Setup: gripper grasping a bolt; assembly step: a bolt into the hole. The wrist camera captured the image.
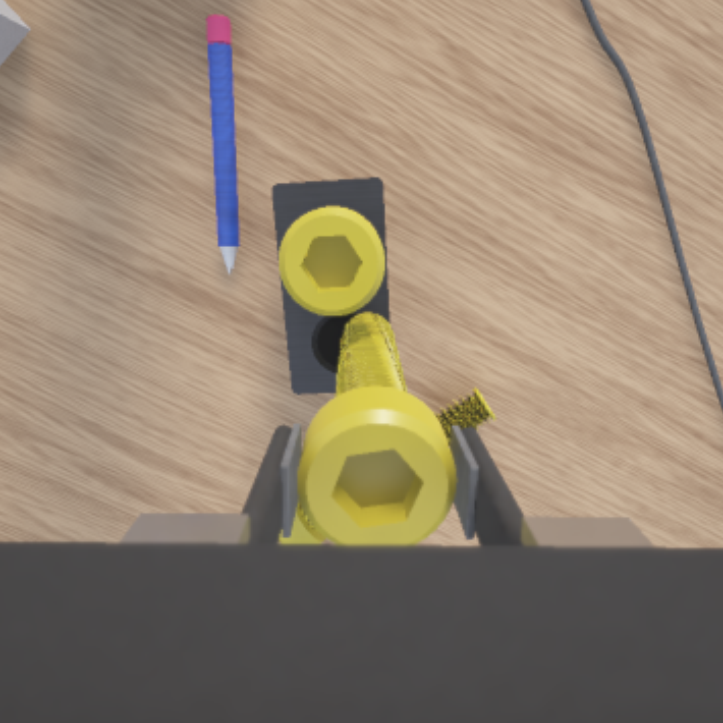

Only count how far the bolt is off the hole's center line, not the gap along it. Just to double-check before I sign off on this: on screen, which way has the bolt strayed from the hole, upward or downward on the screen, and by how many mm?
Upward, 2.1 mm

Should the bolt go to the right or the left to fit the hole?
It should go to the left.
